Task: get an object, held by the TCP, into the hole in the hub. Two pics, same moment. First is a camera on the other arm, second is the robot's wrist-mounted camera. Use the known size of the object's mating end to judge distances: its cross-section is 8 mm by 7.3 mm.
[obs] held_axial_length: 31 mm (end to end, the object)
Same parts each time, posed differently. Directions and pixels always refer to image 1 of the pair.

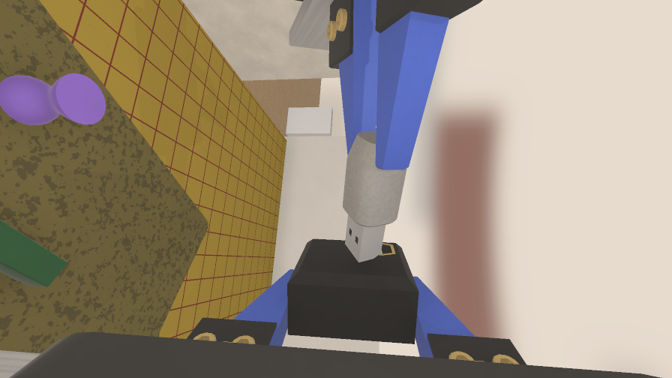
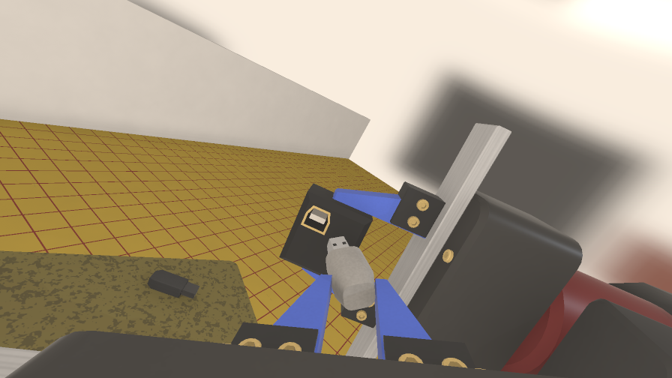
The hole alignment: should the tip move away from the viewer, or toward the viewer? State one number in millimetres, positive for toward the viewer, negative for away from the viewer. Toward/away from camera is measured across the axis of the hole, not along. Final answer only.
-12
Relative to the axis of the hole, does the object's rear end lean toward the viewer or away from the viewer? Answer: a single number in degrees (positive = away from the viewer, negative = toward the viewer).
-16
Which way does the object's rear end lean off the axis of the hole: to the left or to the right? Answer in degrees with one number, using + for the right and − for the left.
5
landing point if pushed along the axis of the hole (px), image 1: [362, 263]
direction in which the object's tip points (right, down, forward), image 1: [-0.07, 0.89, 0.45]

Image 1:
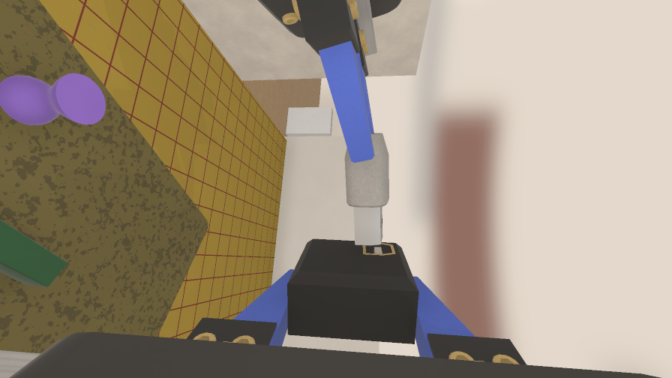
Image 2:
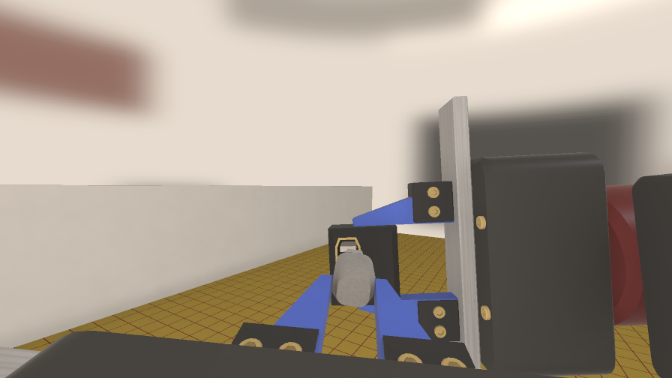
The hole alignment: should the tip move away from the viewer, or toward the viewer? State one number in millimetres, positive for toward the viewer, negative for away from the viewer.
-3
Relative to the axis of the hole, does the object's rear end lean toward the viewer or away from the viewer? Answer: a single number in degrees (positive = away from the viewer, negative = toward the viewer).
-2
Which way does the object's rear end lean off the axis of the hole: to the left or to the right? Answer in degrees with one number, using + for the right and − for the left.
-4
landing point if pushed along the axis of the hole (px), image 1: [369, 251]
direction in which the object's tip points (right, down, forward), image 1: [0.05, 0.98, 0.21]

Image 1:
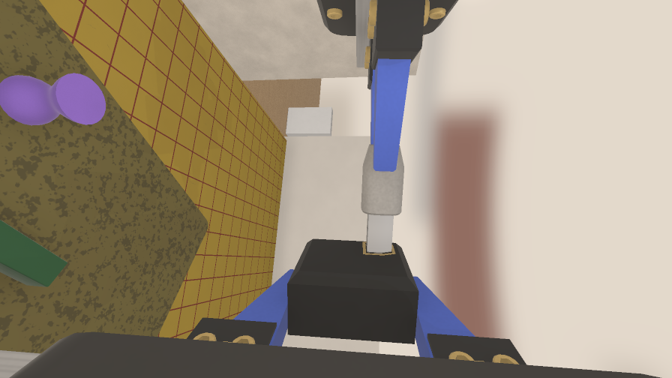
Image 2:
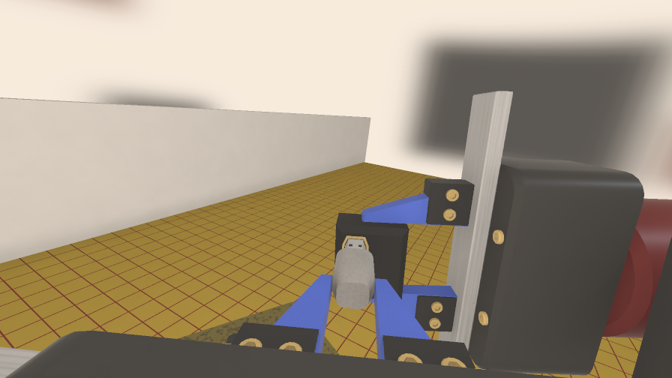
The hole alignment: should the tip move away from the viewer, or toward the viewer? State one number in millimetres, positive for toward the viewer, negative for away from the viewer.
0
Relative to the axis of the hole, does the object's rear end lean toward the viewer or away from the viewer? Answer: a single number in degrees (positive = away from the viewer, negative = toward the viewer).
0
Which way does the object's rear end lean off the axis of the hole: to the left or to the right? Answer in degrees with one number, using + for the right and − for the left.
0
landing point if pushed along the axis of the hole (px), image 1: [378, 248]
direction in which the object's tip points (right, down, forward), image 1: [-0.03, 0.98, 0.18]

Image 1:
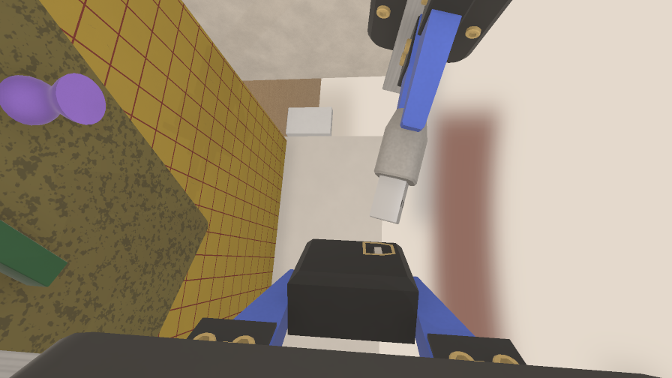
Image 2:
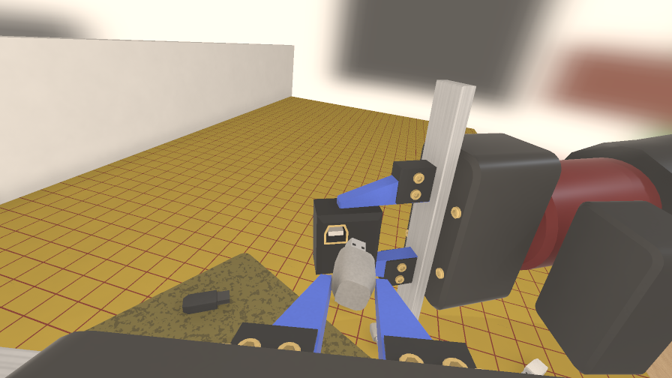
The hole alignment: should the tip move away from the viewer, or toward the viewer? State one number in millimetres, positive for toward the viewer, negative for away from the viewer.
-6
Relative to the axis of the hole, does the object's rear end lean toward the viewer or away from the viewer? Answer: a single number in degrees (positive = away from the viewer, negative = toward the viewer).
16
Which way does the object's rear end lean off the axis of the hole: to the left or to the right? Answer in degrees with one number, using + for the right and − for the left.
11
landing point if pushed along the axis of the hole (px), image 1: [382, 256]
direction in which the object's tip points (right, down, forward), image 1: [-0.26, 0.96, -0.07]
